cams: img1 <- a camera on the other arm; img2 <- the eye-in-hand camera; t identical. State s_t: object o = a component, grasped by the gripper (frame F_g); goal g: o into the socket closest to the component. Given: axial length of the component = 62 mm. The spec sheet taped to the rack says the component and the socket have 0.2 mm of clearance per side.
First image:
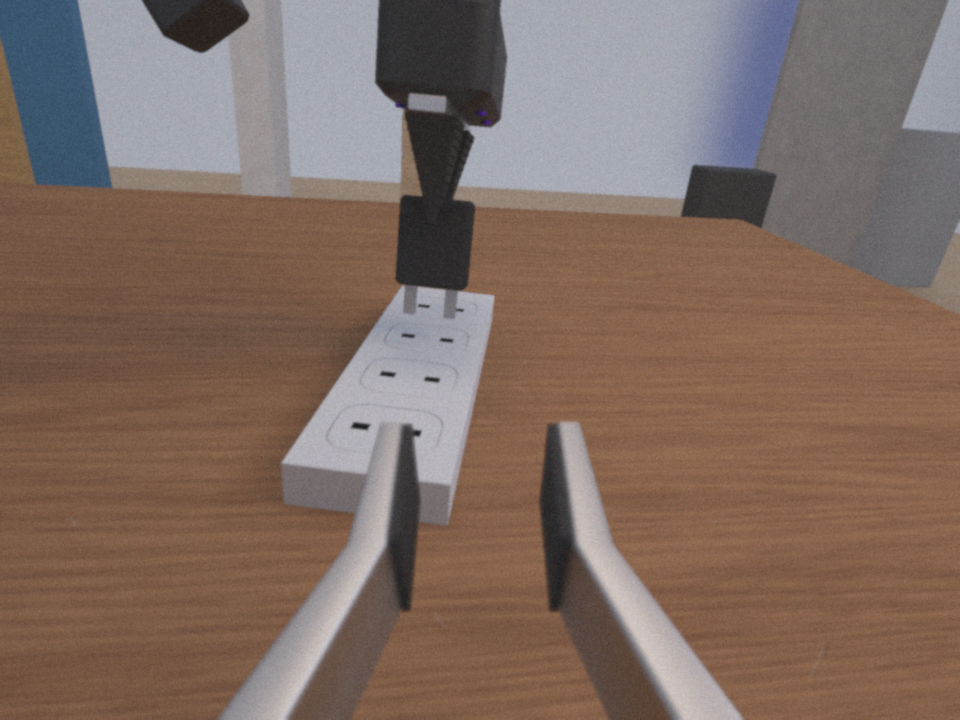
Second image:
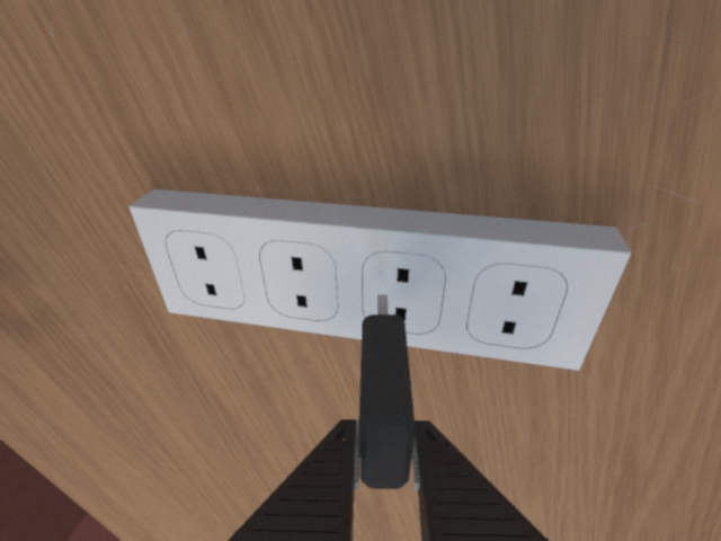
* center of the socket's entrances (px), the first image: [427, 337]
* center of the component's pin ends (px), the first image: [429, 315]
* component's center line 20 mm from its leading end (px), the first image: [432, 279]
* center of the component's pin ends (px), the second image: [381, 319]
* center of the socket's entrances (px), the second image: [401, 295]
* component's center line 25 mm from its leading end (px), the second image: [383, 365]
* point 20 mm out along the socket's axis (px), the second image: [395, 325]
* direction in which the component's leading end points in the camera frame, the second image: [0.02, -0.58, 0.82]
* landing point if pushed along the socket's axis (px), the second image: [387, 296]
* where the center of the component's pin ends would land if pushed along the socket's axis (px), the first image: [427, 342]
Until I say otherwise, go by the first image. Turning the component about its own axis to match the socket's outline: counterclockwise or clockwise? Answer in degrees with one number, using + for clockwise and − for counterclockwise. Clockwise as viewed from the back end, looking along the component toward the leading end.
0
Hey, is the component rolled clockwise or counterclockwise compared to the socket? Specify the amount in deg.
0°
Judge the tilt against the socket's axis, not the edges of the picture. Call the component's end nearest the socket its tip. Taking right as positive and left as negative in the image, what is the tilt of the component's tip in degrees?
-2°
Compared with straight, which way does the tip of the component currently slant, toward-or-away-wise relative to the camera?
Toward the camera
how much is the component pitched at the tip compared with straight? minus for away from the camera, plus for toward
+10°
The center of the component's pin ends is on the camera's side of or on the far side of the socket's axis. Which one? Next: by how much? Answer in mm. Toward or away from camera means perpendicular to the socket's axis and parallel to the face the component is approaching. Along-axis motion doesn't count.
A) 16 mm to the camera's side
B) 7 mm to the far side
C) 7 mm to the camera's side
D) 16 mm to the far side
C
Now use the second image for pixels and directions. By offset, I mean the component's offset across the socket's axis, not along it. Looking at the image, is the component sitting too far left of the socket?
Yes
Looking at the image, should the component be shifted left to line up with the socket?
No
